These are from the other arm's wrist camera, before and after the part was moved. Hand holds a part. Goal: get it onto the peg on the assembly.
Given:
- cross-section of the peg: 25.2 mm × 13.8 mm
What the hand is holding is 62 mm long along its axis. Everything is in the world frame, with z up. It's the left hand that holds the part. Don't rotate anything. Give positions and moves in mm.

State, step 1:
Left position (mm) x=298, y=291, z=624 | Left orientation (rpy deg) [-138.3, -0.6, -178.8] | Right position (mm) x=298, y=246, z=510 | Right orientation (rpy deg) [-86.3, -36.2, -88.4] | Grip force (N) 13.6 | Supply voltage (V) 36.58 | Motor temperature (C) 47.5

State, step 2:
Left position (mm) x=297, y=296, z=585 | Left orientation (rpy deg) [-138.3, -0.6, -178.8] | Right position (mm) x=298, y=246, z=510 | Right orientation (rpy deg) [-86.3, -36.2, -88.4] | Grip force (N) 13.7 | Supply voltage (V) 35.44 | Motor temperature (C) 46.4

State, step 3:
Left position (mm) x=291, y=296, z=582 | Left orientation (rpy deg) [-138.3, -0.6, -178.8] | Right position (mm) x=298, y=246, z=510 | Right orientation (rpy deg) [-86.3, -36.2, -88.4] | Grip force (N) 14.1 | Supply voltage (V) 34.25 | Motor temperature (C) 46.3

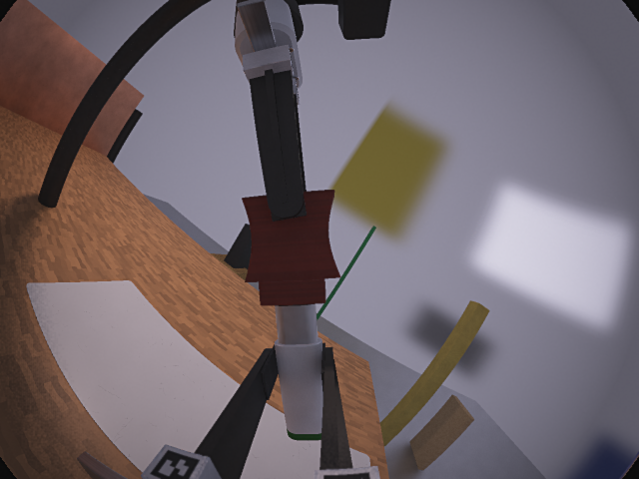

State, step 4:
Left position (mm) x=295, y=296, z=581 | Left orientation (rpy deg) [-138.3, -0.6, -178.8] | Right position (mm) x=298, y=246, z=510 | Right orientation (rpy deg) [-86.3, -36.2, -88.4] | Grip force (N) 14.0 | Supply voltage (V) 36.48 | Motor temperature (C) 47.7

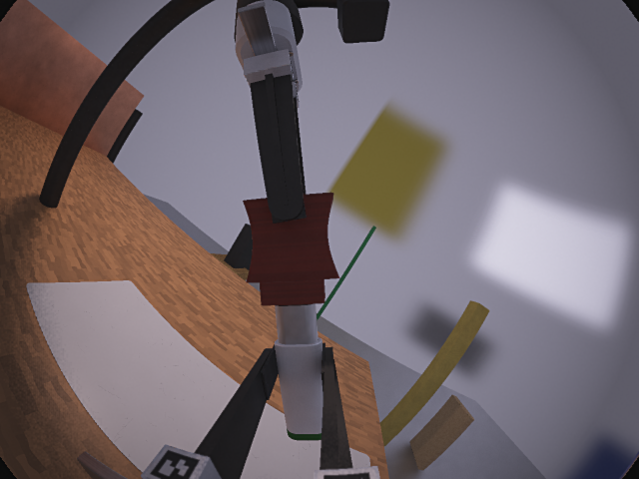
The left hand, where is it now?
x=295, y=296, z=581

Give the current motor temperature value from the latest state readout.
47.7 C
